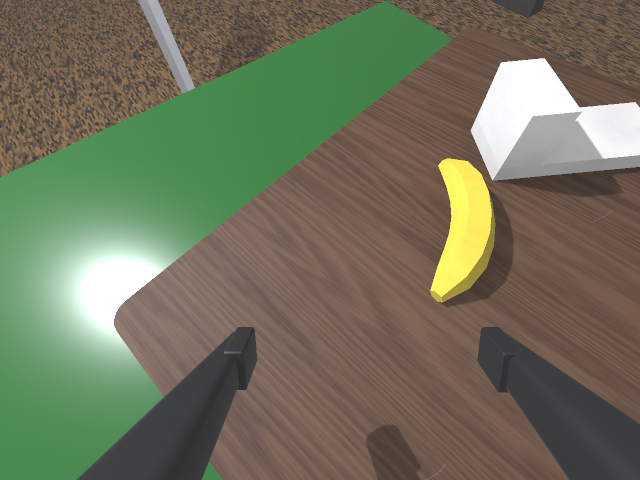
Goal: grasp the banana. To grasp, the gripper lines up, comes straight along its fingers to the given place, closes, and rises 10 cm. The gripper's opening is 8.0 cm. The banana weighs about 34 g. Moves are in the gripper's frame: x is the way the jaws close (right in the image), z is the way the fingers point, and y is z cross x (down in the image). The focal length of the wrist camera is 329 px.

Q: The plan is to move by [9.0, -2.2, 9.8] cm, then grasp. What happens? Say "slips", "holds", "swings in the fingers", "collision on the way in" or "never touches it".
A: holds

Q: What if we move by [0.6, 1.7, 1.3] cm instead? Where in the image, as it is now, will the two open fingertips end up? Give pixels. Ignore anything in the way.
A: [279, 361] and [474, 362]

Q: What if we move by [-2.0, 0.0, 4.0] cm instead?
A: [235, 297] and [400, 296]
